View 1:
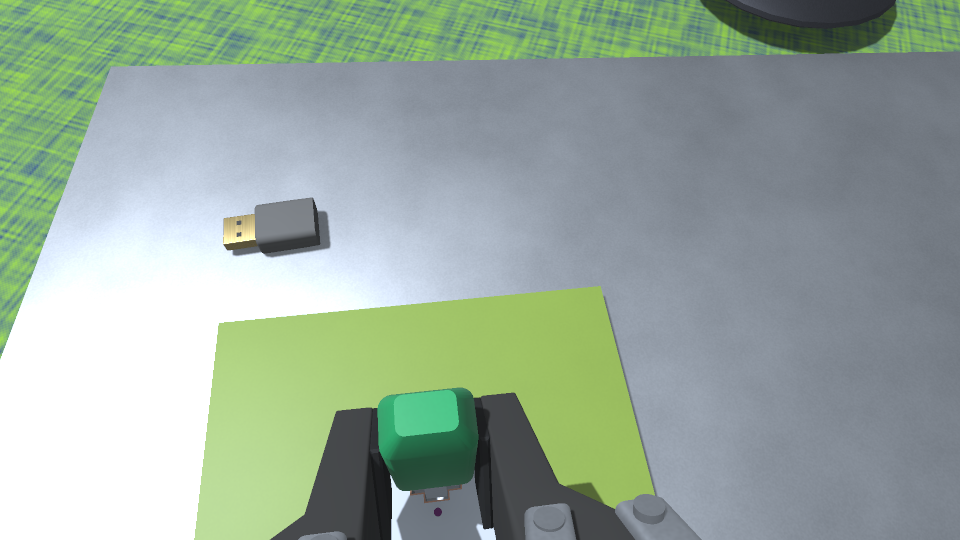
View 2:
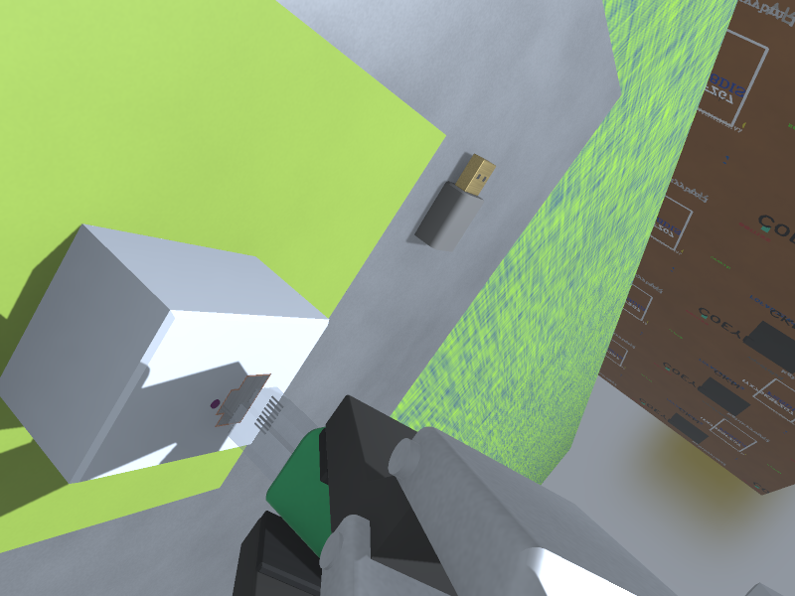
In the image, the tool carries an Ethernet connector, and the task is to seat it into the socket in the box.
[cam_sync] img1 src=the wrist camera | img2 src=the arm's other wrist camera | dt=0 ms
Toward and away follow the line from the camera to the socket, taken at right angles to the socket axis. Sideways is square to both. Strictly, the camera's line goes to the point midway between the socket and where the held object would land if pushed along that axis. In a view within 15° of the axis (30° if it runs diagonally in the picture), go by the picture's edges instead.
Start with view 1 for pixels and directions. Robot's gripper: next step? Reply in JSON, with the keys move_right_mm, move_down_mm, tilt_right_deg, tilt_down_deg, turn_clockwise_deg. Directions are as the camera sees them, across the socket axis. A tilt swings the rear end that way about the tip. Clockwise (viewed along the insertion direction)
{"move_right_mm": -0.2, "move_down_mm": -0.3, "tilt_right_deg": 0, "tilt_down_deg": 0, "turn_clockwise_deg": 0}
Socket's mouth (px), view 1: (434, 475)
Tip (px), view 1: (435, 474)
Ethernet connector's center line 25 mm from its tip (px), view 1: (431, 450)
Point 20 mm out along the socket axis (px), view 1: (431, 457)
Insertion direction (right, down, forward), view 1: [-0.03, 0.51, 0.86]
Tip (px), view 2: (251, 409)
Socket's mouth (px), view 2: (243, 399)
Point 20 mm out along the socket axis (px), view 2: (310, 466)
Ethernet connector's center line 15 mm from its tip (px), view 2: (301, 460)
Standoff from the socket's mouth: 2.9 mm
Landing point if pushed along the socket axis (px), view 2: (242, 400)
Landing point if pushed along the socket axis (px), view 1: (435, 476)
